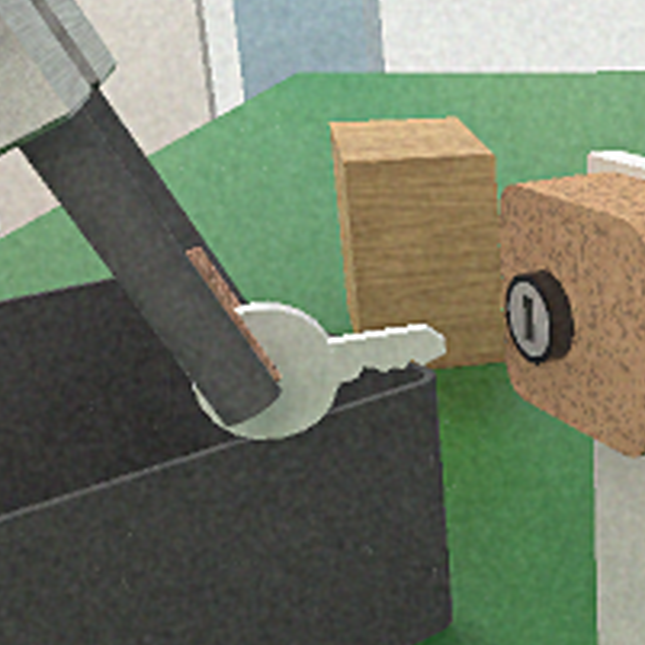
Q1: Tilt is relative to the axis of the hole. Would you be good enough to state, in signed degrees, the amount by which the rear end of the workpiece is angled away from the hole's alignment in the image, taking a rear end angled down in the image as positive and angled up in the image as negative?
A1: -3°

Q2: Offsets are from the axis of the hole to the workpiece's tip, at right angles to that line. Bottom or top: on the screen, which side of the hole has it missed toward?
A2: bottom

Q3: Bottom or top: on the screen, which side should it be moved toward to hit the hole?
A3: top

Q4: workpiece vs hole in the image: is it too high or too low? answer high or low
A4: low

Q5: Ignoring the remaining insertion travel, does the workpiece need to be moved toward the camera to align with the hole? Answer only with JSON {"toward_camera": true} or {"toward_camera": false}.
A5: {"toward_camera": true}

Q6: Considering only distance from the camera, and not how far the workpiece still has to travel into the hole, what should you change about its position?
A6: Move it closer to the camera

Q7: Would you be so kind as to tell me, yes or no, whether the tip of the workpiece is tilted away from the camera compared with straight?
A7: No
